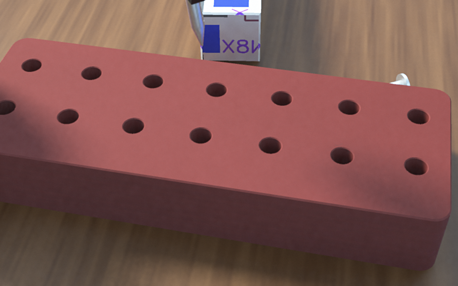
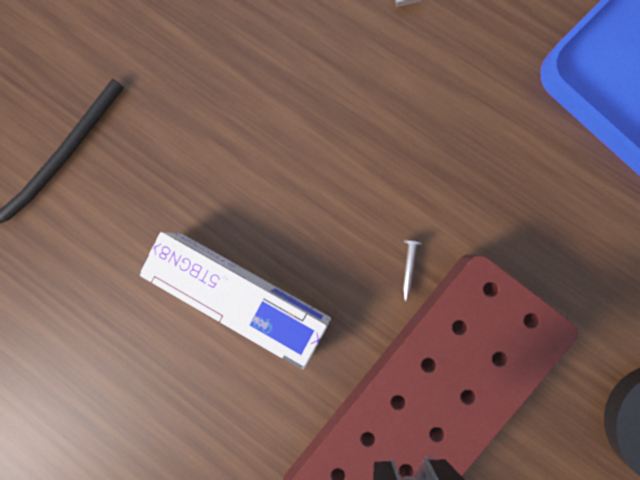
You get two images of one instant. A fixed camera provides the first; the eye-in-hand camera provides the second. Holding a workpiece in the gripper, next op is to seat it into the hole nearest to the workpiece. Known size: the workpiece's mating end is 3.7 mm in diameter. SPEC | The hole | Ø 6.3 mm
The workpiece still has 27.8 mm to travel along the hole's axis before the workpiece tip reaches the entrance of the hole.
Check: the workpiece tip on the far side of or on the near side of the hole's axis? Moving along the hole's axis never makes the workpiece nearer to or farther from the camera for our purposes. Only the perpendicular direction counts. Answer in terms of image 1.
far side

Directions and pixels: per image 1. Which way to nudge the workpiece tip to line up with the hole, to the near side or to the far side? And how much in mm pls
near side, 6 mm

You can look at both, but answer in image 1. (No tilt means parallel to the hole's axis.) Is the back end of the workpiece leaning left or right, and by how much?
Left, 8.2°

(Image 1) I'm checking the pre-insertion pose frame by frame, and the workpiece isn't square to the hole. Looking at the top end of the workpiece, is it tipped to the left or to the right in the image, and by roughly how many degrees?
To the left, about 8.2°

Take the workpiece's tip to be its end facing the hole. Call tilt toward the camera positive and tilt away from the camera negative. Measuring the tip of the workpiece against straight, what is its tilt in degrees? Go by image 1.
+21.2°

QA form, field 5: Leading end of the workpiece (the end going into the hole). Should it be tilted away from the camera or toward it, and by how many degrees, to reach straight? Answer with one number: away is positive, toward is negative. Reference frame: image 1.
21.2°

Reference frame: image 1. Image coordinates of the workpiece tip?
[202, 45]

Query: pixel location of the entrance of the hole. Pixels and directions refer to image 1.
[200, 135]

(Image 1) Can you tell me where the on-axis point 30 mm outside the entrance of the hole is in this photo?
[196, 54]

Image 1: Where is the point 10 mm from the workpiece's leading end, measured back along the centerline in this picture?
[194, 9]

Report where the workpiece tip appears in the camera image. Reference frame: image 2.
[433, 454]

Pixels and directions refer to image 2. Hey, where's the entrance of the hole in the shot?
[437, 434]

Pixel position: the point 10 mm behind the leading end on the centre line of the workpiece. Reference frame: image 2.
[426, 466]

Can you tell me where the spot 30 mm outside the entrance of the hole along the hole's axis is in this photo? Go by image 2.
[450, 470]

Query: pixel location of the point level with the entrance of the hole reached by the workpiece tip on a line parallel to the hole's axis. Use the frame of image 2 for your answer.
[424, 424]

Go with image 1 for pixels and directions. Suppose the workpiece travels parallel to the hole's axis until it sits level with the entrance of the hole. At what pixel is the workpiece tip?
[206, 119]

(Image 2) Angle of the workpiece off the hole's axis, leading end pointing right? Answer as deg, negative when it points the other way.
+21.4
